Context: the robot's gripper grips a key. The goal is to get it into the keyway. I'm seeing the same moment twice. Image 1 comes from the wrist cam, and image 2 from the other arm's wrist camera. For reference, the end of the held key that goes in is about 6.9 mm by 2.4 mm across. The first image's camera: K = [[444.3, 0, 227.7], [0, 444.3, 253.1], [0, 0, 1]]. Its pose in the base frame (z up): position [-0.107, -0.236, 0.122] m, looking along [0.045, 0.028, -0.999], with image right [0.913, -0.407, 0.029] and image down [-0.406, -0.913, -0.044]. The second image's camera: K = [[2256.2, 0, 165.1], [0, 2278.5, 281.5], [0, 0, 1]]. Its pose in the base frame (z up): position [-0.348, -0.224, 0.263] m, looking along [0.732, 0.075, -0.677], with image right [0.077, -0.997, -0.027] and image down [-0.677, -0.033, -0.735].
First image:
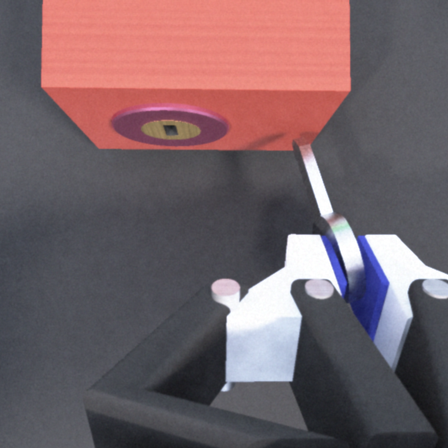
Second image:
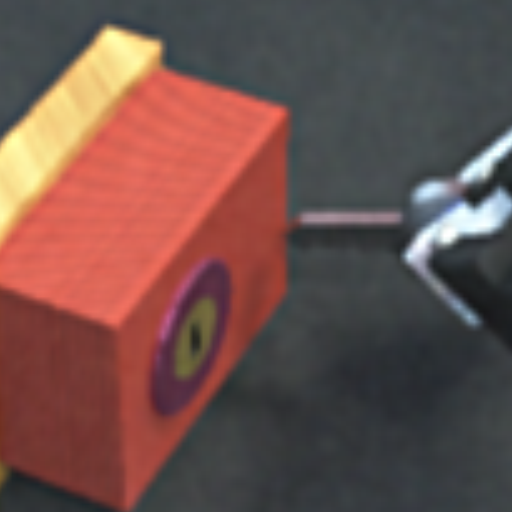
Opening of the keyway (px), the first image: (171, 130)
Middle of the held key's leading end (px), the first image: (297, 139)
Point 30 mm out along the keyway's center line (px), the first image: (170, 267)
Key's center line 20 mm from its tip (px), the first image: (325, 223)
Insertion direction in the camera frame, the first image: [0.00, -1.00, 0.04]
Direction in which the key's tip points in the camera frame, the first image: [-0.27, -0.94, 0.19]
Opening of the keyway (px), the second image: (195, 338)
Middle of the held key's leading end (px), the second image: (286, 234)
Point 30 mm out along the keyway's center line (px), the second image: (376, 403)
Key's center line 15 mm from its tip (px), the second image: (379, 235)
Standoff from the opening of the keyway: 2 mm
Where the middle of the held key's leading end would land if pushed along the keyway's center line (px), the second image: (277, 231)
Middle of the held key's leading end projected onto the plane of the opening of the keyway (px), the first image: (297, 132)

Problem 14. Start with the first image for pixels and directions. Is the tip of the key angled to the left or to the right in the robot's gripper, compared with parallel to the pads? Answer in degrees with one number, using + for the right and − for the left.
-15

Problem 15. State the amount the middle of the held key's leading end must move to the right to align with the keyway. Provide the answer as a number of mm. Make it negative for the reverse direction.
-28

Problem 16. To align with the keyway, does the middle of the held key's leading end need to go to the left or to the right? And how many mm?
28 mm left

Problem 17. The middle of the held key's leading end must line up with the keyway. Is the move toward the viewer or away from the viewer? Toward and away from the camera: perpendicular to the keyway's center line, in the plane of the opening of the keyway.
Toward

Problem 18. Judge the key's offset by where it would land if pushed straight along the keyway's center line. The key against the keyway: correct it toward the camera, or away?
toward the camera

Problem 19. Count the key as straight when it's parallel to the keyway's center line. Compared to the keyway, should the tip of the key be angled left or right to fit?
Right.

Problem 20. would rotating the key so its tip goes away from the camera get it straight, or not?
no

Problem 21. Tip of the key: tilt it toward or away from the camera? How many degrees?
Toward, 9°
